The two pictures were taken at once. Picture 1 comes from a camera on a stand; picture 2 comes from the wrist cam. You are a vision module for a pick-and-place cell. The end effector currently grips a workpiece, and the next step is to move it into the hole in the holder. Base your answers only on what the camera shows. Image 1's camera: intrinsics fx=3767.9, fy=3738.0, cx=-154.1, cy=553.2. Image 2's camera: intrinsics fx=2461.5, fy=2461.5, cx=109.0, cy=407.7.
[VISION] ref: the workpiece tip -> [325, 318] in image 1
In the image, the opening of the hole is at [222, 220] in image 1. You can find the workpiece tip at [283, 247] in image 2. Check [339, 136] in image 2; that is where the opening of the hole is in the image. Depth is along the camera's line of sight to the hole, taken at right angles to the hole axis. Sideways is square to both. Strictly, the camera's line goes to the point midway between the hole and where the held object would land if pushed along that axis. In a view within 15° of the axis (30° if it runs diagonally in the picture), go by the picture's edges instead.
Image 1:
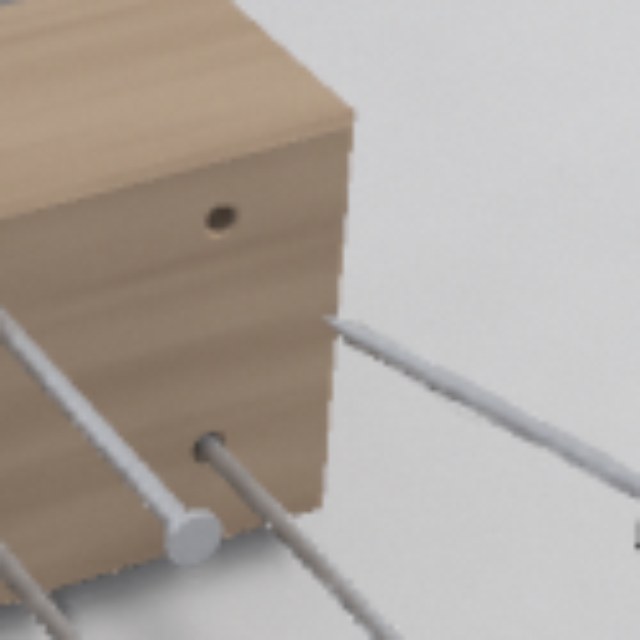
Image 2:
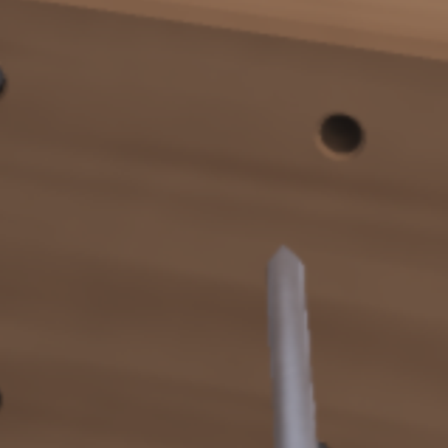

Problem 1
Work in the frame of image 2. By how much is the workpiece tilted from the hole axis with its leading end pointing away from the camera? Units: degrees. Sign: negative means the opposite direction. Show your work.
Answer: Leading end at [283, 247]
20 mm back along its center line: [291, 382]
If it were straight, that would be at [205, 383]
The difference has a component of 38.1 px nearer to the camera
At about 13.96 px/mm, that's 38.1 / 13.96 = 2.7 mm
Its rear end leans asin(2.7 / 20) = 8° that way, so its leading end points further from the camera
Final answer: +8
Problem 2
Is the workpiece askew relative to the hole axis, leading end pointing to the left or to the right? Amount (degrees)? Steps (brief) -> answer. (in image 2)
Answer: Leading end at [283, 247]
20 mm back along its center line: [291, 382]
If it were straight, that would be at [205, 383]
The difference has a component of 73.6 px to the right
At about 16.4 px/mm, that's 73.6 / 16.4 = 4.5 mm
Its rear end leans asin(4.5 / 20) = 13° that way, so its leading end points to the left
Final answer: Left, 13 degrees
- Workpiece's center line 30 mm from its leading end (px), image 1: [564, 446]
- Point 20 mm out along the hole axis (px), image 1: [325, 321]
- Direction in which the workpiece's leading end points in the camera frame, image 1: [-0.64, -0.43, 0.63]
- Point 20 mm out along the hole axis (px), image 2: [275, 247]
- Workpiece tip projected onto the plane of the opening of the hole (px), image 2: [345, 139]
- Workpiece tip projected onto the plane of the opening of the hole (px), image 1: [225, 221]
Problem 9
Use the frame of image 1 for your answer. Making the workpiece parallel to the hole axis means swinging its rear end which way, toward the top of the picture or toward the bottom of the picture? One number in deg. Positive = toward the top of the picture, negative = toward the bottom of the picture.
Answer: -13
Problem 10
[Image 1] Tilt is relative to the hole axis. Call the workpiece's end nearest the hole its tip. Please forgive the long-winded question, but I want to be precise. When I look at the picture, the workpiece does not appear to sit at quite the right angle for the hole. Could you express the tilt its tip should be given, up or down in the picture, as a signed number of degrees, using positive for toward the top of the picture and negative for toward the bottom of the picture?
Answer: +13°
